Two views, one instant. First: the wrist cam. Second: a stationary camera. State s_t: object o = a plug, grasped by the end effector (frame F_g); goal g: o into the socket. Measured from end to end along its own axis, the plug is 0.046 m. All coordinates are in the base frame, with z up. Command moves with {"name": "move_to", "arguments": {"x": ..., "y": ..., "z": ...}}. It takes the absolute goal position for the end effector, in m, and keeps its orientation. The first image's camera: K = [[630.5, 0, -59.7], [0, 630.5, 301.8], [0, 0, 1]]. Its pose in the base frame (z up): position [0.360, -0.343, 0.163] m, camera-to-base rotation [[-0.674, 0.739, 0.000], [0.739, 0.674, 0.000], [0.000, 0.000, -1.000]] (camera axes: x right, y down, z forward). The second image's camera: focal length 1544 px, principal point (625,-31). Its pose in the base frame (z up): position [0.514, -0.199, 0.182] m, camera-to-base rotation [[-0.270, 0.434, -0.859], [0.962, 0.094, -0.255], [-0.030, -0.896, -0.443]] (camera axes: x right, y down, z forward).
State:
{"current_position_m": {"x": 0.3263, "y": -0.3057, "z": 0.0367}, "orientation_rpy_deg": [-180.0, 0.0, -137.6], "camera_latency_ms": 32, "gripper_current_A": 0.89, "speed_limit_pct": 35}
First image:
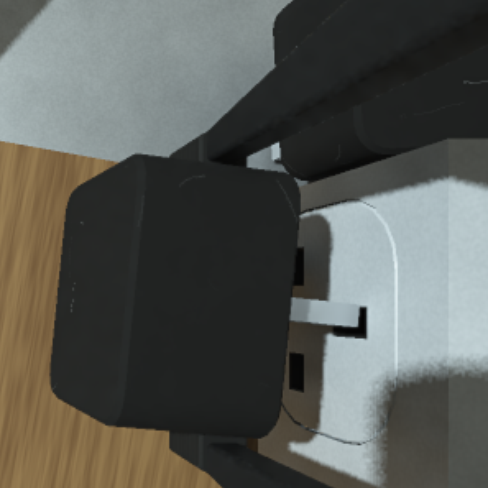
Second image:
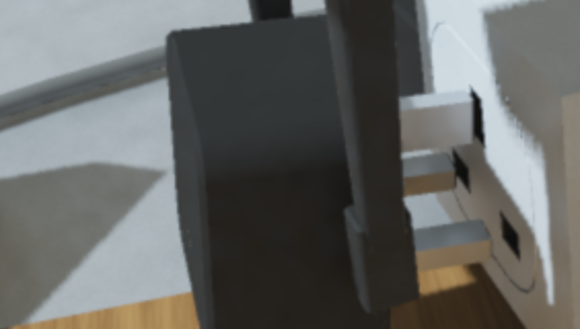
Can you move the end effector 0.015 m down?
{"name": "move_to", "arguments": {"x": 0.3263, "y": -0.3057, "z": 0.0217}}

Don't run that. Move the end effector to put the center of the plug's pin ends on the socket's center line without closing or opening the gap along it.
{"name": "move_to", "arguments": {"x": 0.3272, "y": -0.3049, "z": 0.0370}}

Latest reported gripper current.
0.89 A
